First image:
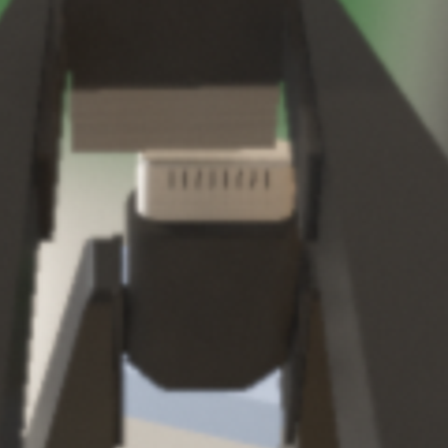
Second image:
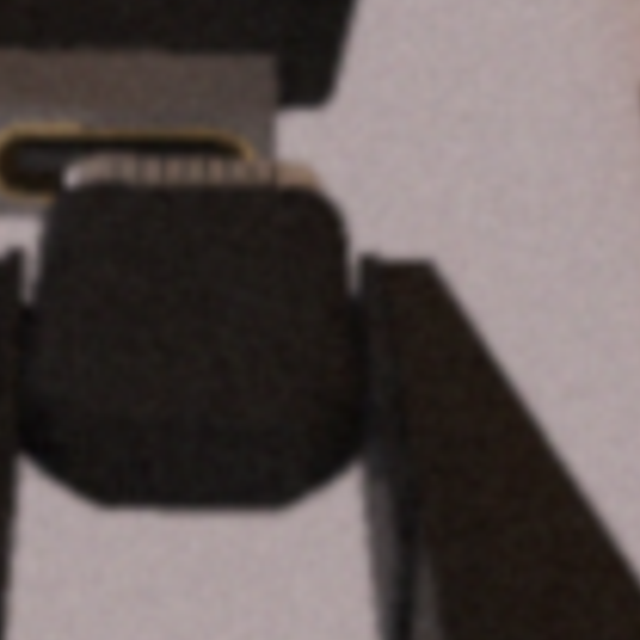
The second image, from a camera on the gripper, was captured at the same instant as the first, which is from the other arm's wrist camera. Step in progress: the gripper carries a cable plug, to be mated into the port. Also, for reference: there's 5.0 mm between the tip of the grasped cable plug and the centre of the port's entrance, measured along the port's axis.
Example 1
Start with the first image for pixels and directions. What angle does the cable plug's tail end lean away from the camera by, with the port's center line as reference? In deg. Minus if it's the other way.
-3.5
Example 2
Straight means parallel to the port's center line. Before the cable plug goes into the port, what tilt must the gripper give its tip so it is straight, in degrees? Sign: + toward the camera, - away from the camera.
+3.5°
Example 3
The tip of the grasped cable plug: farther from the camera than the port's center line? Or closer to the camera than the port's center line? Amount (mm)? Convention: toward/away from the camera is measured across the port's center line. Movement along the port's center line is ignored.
0.2 mm closer
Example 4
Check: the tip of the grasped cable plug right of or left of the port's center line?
Right
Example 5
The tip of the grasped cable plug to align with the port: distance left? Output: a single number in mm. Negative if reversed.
+6.4
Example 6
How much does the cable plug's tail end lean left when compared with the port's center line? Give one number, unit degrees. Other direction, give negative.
+0.8
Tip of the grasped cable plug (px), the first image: [218, 152]
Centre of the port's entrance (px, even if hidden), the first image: [171, 122]
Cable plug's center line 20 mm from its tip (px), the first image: [211, 257]
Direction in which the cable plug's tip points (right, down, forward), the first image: [0.02, -0.79, -0.61]
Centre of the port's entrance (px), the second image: [119, 166]
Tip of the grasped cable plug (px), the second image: [195, 188]
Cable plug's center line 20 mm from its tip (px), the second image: [192, 298]
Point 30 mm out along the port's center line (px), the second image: [113, 352]
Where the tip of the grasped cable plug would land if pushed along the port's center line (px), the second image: [194, 160]
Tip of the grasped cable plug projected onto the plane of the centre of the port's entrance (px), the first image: [220, 125]
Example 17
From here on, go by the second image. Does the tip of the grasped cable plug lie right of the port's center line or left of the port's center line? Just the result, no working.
Right
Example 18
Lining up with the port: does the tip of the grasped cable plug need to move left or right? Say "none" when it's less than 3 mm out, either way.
Left
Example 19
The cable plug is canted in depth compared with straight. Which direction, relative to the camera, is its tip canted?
Away from the camera
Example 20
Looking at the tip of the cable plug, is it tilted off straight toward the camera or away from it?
Away
